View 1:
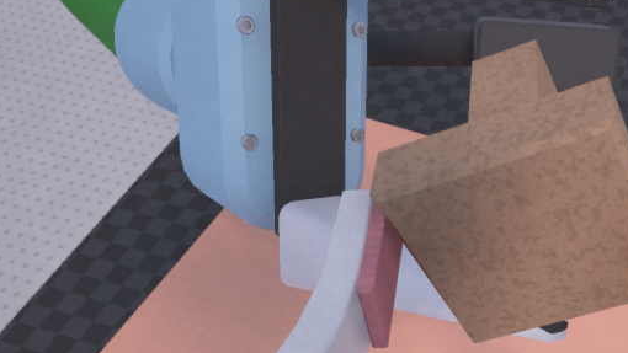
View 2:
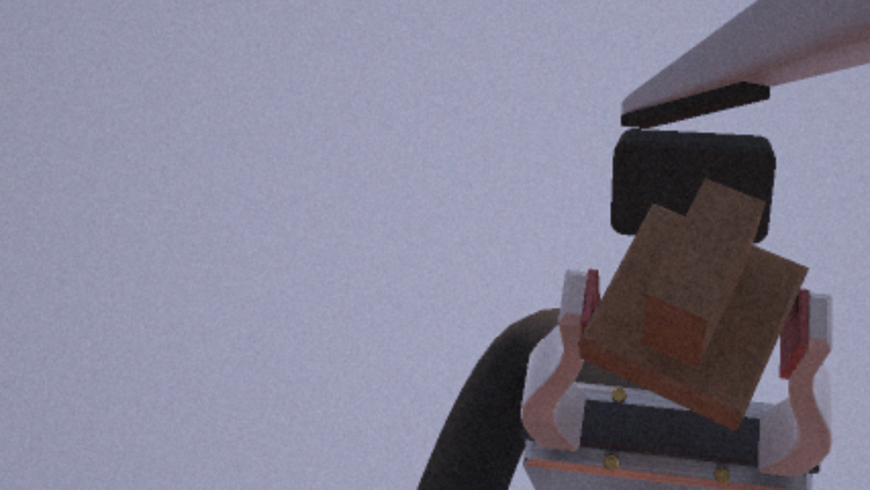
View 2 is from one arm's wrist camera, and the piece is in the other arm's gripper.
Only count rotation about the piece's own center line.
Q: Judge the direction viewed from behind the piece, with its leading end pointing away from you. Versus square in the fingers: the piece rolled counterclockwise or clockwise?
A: counterclockwise
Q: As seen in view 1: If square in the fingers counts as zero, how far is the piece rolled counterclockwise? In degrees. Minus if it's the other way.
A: 19.8
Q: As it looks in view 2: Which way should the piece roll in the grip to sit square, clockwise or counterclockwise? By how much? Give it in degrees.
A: counterclockwise, 19.8°
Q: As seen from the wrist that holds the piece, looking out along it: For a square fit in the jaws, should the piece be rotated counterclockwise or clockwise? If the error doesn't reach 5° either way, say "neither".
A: clockwise
